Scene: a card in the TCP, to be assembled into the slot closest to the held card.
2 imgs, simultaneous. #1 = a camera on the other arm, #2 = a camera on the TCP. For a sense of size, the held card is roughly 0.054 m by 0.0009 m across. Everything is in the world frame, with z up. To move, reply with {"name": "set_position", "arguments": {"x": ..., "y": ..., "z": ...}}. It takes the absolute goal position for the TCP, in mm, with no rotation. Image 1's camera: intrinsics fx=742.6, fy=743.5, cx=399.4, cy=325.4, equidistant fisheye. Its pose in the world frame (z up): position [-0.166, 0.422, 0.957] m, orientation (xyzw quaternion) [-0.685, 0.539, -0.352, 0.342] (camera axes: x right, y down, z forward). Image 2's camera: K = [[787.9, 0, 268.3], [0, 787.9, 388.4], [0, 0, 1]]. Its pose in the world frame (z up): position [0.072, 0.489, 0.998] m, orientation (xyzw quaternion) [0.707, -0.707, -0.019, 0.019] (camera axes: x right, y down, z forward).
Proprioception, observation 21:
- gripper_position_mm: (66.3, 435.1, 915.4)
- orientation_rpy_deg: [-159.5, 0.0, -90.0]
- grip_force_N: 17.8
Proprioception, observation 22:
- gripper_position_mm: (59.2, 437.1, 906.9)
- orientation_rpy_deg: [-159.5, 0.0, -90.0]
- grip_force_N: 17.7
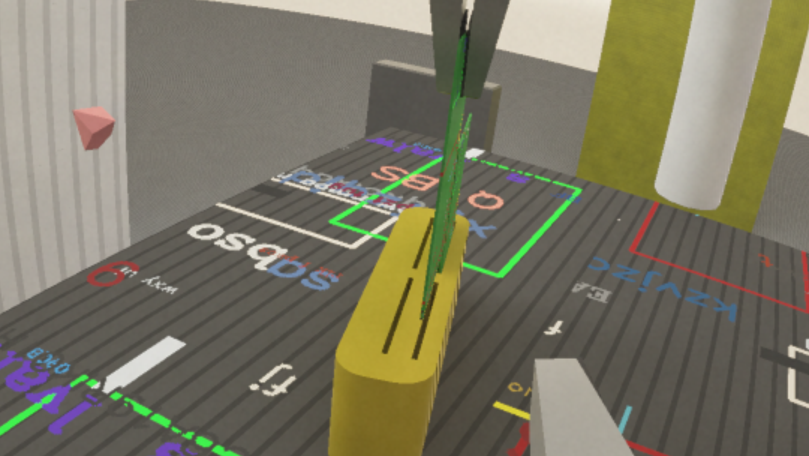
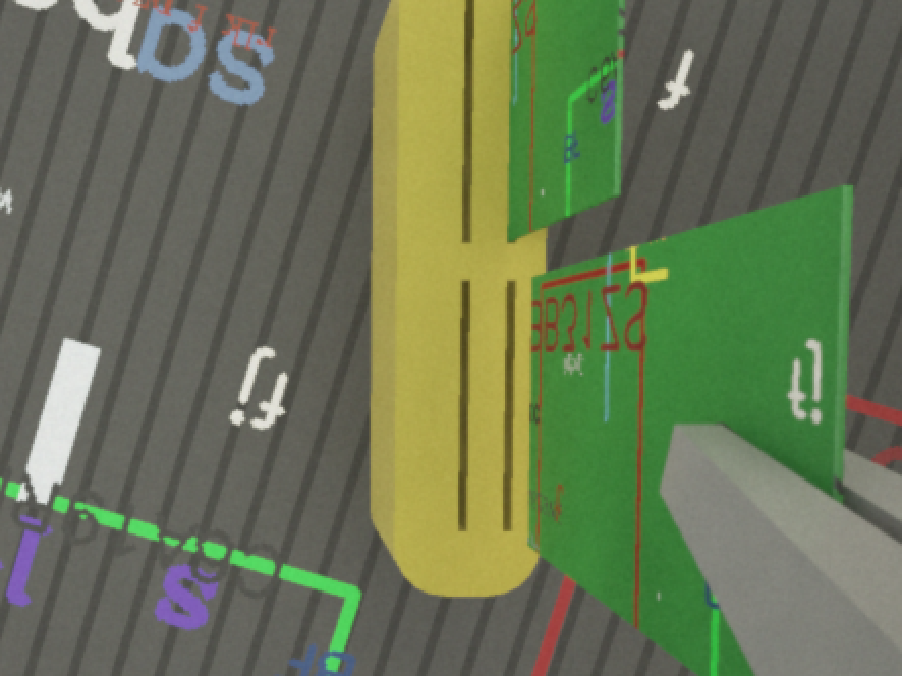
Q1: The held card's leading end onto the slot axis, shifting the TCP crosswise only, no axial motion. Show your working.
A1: Now at (59.2, 437.1, 906.9)
Move by (0.0, 0.2, 0.0)
x: 59.2 + 0.0 = 59.2
y: 437.1 + 0.2 = 437.3
z: 906.9 + 0.0 = 906.9
Final answer: {"name": "set_position", "arguments": {"x": 59.2, "y": 437.3, "z": 906.9}}
